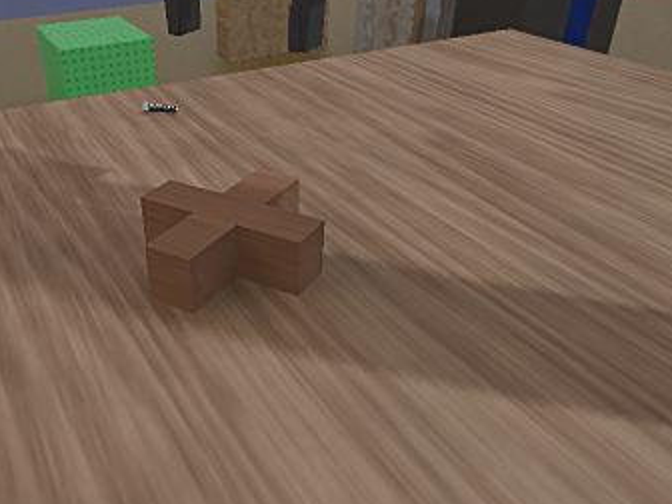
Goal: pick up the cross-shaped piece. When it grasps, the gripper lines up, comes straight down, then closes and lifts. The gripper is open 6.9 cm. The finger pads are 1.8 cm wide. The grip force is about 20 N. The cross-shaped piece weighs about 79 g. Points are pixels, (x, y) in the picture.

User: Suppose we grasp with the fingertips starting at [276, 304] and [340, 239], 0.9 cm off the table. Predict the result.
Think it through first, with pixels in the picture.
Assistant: Way in: clear.
The fingers overlap it by 2.1 cm from their tips.
Width at the pads: 2.5 cm
Once gripped, the pads press on it head-on.
Weight: about 79 g
Center of mass: [229, 234], 4.5 cm horizontally from the middle of where it's gripped
The pads can hold that.
Answer: It's held firmly, and lifts cleanly.
